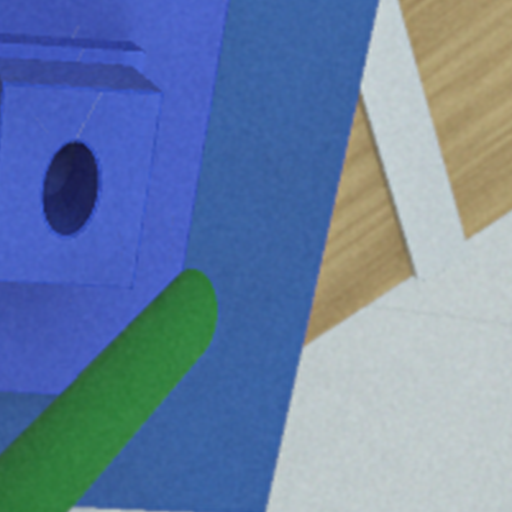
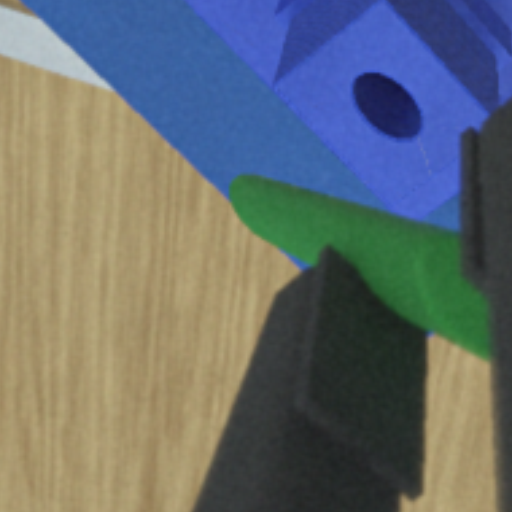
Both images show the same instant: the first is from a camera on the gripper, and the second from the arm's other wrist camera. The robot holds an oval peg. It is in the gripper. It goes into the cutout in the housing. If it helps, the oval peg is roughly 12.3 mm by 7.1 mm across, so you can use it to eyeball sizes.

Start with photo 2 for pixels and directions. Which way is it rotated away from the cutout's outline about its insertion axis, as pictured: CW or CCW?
CCW

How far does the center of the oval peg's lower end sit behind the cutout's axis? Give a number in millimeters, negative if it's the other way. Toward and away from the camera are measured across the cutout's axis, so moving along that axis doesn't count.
4.3

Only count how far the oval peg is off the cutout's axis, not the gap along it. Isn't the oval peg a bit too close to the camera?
No

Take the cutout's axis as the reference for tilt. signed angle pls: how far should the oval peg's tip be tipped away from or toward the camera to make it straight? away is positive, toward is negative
-28°

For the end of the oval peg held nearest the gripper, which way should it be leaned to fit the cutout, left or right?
left

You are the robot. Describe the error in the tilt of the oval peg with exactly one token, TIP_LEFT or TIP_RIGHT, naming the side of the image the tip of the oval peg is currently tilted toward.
TIP_LEFT
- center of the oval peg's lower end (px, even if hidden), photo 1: (190, 314)
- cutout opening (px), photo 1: (70, 189)
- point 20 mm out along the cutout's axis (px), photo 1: (91, 224)
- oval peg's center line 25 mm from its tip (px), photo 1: (117, 394)
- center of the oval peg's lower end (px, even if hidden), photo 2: (266, 209)
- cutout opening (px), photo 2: (387, 107)
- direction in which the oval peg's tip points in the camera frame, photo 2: [-0.29, -0.05, 0.95]
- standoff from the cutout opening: 28.5 mm
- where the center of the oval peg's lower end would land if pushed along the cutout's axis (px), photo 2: (289, 116)
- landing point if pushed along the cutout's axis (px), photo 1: (149, 254)

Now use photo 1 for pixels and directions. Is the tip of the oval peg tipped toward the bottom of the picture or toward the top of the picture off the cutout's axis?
up

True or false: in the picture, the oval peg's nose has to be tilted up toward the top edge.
False
